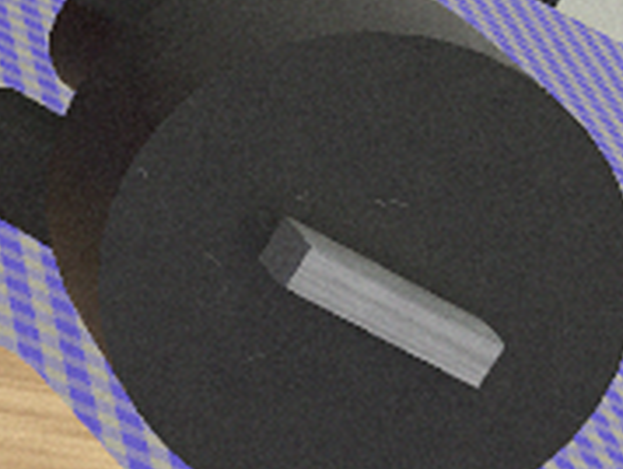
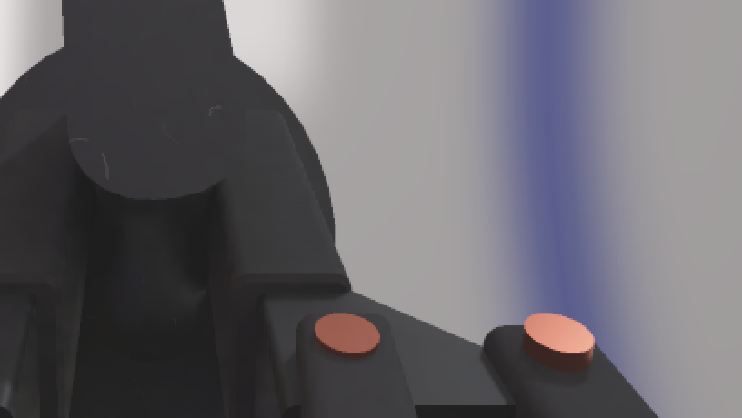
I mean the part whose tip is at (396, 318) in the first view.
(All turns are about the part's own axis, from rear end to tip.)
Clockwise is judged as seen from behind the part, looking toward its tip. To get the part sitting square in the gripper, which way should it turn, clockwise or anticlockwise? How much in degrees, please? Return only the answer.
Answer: 6 degrees clockwise

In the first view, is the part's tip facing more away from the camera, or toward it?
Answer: Toward

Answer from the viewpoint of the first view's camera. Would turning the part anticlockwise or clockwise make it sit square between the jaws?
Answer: Anticlockwise

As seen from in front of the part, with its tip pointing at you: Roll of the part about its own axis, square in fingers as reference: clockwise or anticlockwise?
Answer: Clockwise
